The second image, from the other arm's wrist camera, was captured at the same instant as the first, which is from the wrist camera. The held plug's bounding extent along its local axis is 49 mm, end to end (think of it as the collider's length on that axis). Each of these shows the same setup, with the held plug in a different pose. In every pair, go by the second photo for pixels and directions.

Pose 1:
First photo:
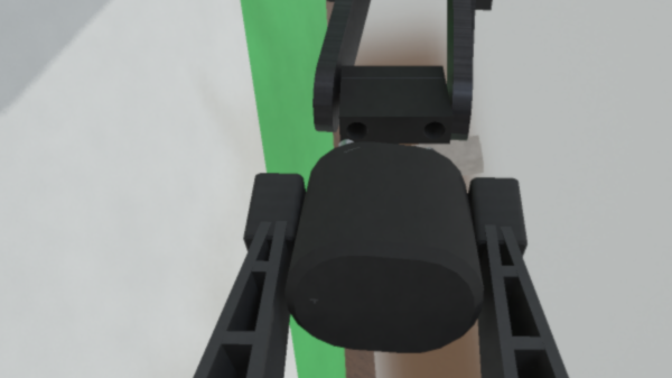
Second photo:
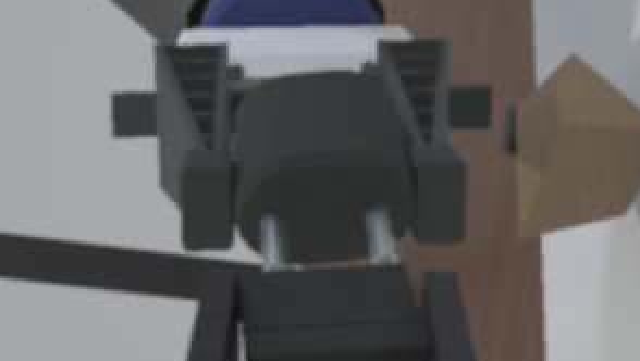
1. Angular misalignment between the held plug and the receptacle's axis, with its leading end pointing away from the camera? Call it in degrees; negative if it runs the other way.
+6

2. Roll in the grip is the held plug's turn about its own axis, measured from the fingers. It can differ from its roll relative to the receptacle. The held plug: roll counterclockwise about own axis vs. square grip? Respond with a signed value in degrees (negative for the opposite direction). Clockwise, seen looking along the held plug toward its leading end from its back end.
-5
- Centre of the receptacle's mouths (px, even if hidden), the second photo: (322, 289)
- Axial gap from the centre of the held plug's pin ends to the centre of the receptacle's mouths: 7.1 mm

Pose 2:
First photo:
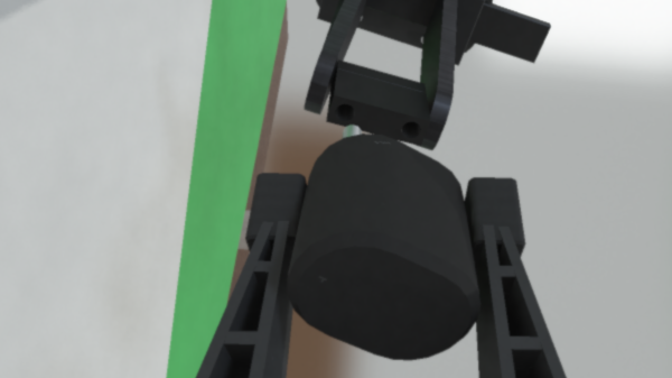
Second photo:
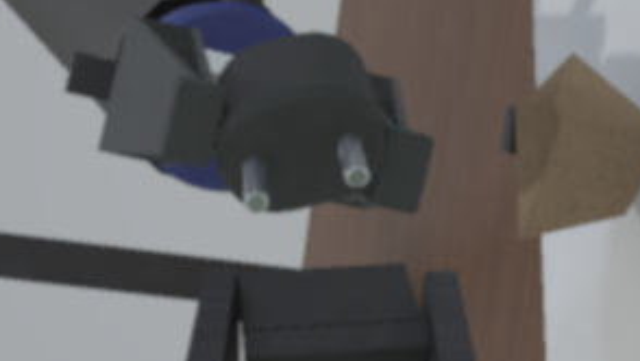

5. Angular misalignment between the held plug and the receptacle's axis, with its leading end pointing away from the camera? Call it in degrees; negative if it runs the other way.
-1

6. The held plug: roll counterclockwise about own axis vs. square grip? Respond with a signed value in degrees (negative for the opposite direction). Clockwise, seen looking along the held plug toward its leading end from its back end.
-30
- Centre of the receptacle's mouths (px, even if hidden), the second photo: (322, 289)
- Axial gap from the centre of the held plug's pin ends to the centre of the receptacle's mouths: 24.1 mm

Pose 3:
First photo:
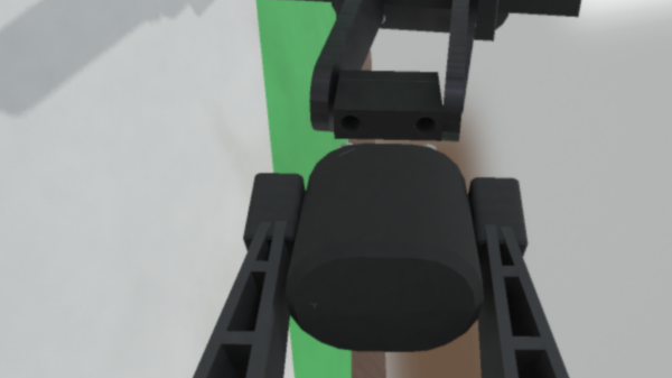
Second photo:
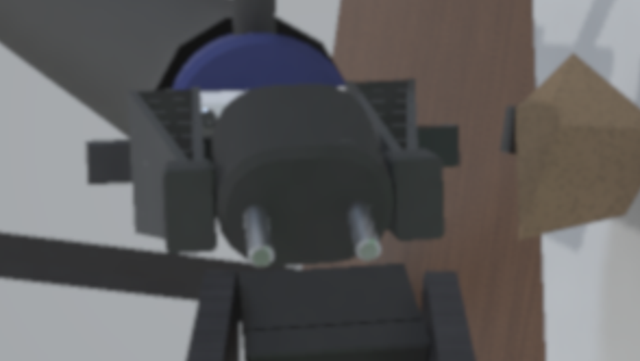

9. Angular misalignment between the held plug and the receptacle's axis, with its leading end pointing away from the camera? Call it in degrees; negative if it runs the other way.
0

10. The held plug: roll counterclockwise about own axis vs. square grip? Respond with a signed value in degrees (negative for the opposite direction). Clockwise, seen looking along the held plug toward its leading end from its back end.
0
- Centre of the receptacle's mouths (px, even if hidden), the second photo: (322, 289)
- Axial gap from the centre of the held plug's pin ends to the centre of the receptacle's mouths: 11.7 mm
